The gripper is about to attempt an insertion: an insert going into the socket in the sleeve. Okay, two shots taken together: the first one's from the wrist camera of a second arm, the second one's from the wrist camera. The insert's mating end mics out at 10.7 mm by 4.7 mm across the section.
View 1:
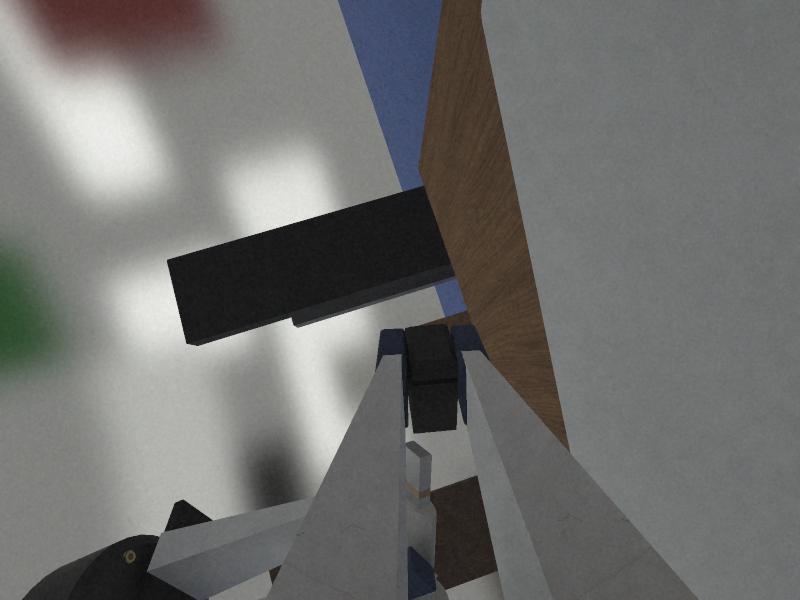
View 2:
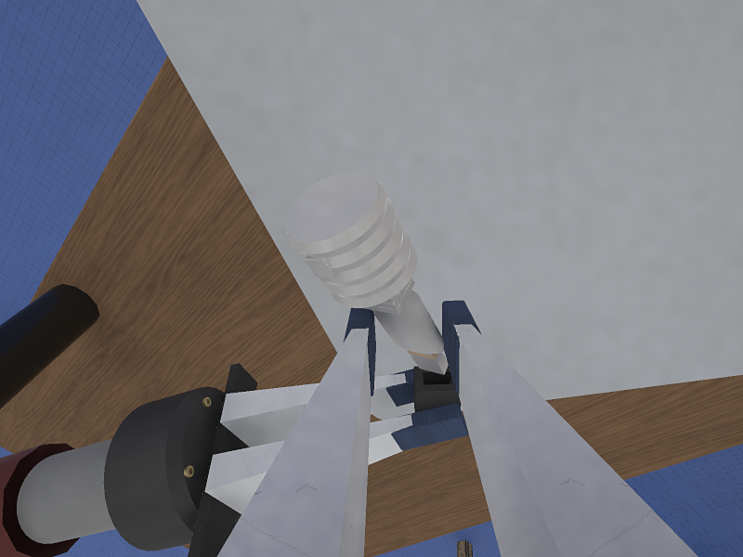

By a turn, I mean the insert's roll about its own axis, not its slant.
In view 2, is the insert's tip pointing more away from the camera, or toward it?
away
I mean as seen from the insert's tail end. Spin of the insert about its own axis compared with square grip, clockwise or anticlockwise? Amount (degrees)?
clockwise, 27.4 degrees
